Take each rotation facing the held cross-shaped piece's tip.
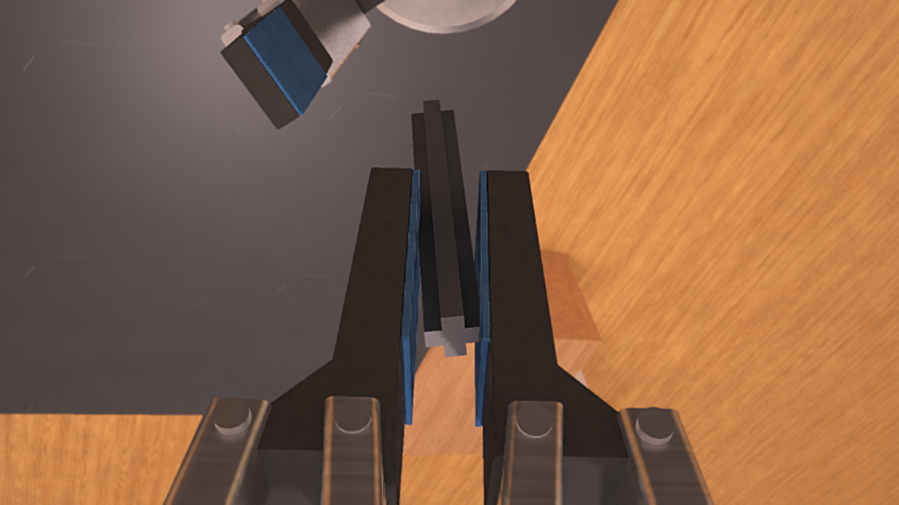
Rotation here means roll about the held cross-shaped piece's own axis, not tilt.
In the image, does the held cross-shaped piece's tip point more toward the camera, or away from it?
away
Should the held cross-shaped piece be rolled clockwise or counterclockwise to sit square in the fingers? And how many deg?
counterclockwise, 5.0 degrees
